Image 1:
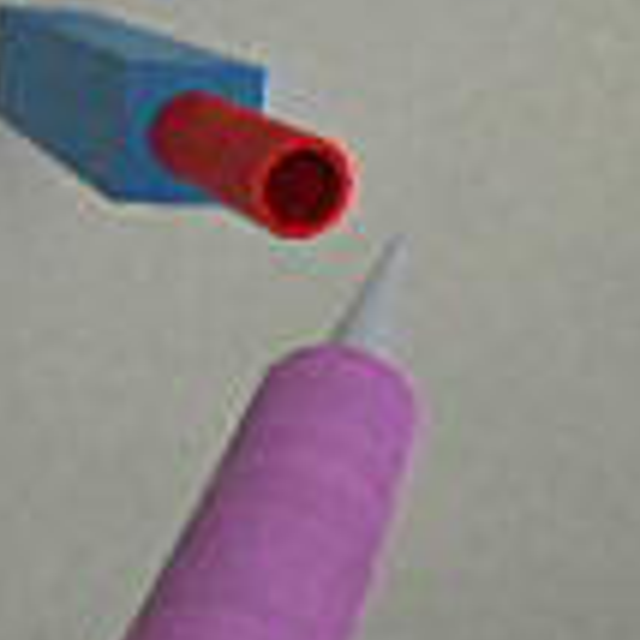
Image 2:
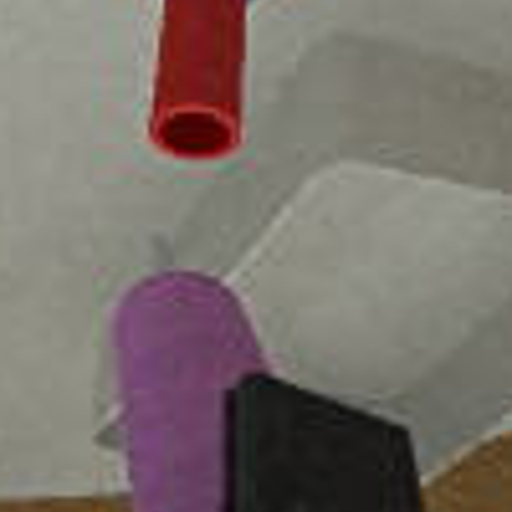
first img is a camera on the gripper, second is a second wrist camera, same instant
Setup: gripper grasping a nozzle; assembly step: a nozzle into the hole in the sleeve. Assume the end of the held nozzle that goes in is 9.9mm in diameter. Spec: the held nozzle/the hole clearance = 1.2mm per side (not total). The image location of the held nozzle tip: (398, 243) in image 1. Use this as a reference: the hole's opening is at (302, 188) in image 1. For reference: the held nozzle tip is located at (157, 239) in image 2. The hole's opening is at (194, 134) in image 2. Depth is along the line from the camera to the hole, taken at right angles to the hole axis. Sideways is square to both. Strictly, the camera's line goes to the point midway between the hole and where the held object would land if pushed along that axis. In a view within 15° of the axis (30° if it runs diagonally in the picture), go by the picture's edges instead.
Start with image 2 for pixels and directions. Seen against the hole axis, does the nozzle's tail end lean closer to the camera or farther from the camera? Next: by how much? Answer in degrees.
38.9° closer

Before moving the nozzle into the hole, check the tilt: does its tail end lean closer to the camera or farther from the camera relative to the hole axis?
Closer

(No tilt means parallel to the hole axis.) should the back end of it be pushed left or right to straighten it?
left

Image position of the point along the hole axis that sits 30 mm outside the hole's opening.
(183, 272)

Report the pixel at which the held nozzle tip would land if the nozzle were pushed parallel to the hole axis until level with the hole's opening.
(167, 136)

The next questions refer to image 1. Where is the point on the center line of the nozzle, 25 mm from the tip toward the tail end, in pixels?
(364, 334)

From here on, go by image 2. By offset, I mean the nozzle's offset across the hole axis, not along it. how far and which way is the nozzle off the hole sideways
5 mm left

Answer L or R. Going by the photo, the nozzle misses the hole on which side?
L

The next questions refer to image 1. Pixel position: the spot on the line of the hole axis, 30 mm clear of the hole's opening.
(403, 233)

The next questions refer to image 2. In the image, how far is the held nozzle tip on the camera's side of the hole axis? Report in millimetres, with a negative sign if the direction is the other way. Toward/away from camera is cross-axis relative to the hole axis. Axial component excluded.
-1

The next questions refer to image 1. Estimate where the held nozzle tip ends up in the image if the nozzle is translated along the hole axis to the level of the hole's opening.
(322, 208)

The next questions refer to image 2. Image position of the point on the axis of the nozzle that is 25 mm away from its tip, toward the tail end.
(169, 288)

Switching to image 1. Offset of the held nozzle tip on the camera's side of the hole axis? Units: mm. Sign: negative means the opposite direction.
-5

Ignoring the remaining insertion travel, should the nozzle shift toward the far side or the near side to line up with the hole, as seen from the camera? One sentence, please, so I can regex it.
It should shift toward the near side.
